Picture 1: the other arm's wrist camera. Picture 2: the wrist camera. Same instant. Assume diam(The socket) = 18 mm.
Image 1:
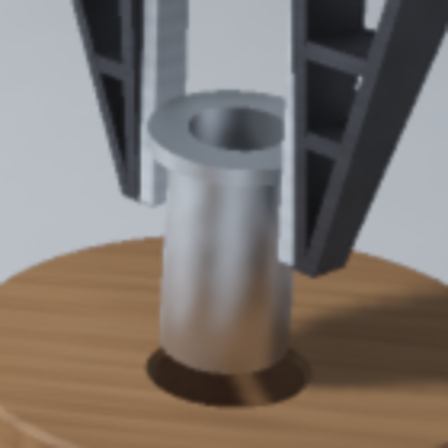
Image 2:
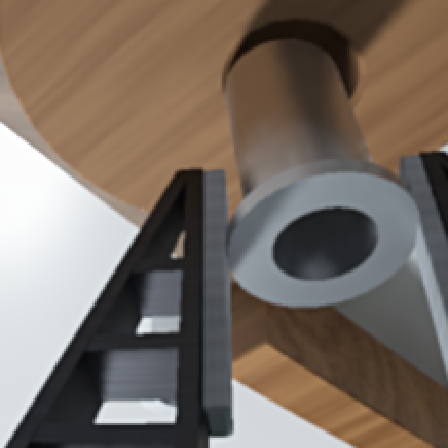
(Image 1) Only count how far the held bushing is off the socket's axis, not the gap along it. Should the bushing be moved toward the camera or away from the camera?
toward the camera
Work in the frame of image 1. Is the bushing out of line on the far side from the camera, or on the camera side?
On the far side from the camera, 1.9 mm.
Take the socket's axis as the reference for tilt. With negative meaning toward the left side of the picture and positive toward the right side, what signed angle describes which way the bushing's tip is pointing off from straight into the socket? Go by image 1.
-2°
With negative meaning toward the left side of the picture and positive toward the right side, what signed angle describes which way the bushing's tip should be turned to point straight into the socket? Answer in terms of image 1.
+2°
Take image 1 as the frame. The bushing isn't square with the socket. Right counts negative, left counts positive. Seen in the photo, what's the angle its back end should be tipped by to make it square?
2°
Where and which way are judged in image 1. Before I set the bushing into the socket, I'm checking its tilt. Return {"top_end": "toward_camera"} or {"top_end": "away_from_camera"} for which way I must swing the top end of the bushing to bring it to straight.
{"top_end": "away_from_camera"}
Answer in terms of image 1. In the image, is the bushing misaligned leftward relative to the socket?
Yes
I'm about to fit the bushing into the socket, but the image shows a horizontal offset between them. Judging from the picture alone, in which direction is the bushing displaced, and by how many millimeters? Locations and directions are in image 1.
Left, 0.7 mm.
